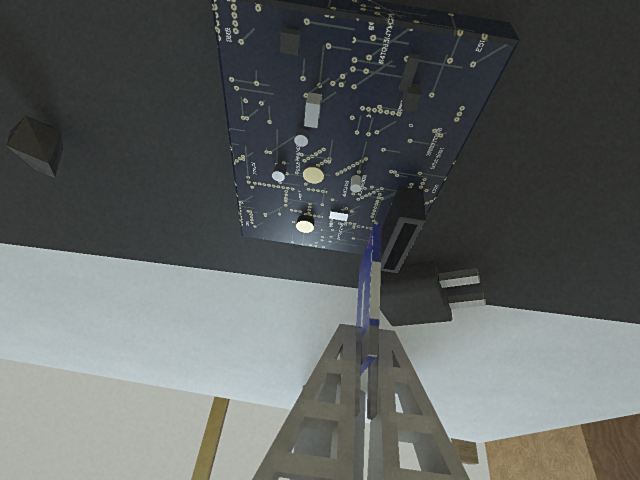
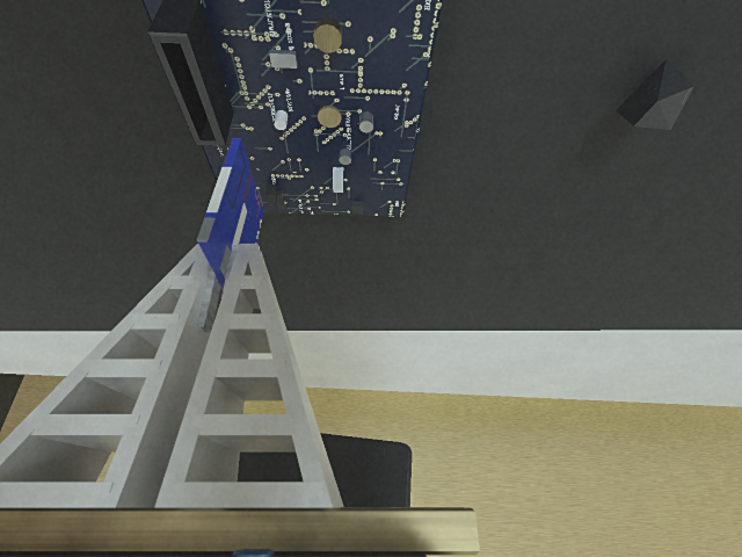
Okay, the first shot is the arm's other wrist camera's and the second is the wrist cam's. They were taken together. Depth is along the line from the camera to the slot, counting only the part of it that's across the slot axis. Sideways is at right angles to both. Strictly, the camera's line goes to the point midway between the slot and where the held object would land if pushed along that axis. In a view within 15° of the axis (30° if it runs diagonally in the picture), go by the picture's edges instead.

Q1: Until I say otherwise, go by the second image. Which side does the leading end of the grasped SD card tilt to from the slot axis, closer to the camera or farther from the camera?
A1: Farther
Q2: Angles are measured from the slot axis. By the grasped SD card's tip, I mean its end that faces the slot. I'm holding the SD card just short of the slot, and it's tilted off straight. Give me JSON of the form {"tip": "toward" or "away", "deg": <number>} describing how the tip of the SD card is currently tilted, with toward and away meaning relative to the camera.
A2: {"tip": "away", "deg": 6}
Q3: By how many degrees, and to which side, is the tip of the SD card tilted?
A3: 3° to the right
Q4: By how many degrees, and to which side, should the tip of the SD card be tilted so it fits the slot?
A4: 3° to the left
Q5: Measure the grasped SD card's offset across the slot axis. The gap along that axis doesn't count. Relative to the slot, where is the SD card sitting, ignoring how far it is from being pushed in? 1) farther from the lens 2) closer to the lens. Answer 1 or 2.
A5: 1
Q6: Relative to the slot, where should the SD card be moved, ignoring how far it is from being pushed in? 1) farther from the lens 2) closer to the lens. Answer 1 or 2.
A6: 2
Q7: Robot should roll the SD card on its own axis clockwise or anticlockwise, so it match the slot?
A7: clockwise
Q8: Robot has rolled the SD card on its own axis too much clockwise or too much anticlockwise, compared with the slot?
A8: anticlockwise
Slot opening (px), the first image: (398, 248)
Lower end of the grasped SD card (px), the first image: (369, 247)
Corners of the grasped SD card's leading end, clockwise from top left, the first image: (373, 223), (381, 224), (366, 267), (359, 266)
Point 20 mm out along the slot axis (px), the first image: (400, 302)
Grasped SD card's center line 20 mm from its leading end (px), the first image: (366, 316)
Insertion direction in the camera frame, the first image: [0.11, -0.79, 0.61]
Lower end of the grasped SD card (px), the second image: (249, 178)
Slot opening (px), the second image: (191, 97)
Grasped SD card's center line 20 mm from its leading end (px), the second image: (233, 236)
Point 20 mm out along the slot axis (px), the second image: (170, 157)
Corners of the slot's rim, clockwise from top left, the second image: (160, 42), (180, 43), (216, 141), (200, 140)
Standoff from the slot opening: 12.1 mm
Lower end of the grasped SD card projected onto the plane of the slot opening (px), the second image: (256, 145)
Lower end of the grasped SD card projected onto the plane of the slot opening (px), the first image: (370, 215)
